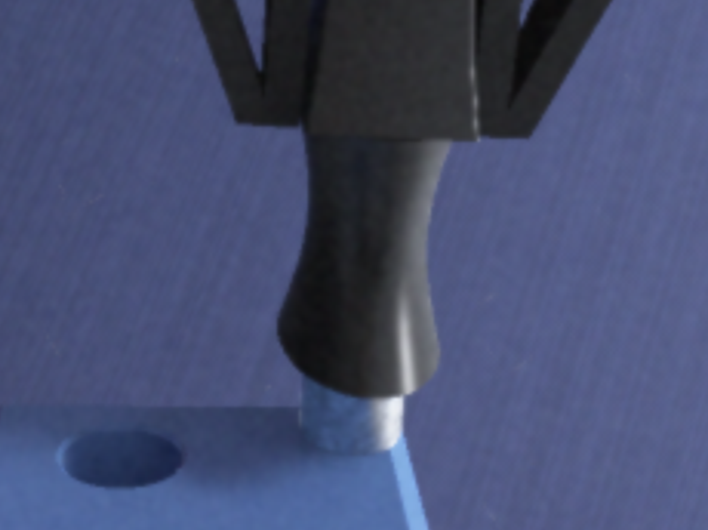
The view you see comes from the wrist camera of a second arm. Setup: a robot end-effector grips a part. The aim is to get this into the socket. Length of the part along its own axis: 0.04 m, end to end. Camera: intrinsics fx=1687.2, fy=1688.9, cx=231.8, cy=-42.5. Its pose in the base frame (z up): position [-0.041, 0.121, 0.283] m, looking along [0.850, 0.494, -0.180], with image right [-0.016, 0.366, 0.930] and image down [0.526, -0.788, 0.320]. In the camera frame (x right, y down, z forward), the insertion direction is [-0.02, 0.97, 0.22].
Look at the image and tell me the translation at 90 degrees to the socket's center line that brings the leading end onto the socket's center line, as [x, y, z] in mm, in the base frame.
[-1.9, -6.6, -12.2]

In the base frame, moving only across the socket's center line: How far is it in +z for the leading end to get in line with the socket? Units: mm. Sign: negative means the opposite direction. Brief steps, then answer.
Move right ≈ -13.7 mm, along [-0.01, 0.34, 0.94]
Move away from the camera ≈ -2.9 mm, along [0.71, 0.66, -0.23]
z: -13.7 × 0.94 + -2.9 × -0.23 = -12.2 mm
So: -12.2

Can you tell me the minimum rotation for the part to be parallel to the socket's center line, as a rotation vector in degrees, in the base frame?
[-2, -1, 1]

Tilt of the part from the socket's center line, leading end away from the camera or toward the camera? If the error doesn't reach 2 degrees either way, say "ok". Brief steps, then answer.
If it were straight, the part would be seen about 62° from end-on
It's seen about 62° from end-on
Its tail end leans 62 - 62 = 0°
So: ok

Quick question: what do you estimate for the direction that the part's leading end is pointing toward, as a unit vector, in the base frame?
[0.70, -0.68, 0.21]

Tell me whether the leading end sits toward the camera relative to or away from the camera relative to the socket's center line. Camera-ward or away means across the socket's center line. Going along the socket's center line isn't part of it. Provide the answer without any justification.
away

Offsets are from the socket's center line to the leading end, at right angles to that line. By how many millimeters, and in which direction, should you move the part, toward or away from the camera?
2.9 mm toward the camera

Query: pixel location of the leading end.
(349, 430)

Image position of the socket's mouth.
(122, 454)

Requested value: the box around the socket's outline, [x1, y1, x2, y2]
[62, 424, 181, 485]

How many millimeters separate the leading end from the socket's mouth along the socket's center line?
0.4 mm

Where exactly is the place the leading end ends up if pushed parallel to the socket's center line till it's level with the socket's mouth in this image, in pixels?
(349, 436)

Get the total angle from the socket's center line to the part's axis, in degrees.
2 degrees
